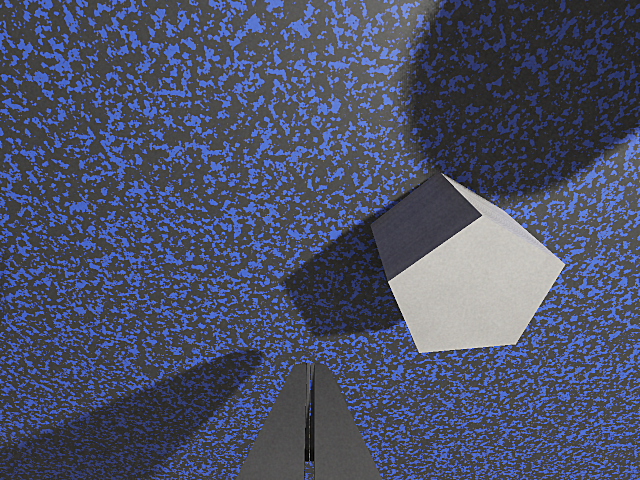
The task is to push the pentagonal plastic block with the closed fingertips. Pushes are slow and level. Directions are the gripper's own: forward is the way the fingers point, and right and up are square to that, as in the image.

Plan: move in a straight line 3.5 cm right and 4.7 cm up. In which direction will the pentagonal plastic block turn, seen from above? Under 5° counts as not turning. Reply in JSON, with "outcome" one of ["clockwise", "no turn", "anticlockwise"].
{"outcome": "clockwise"}

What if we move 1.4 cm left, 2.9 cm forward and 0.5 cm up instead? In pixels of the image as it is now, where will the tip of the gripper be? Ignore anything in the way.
(279, 312)
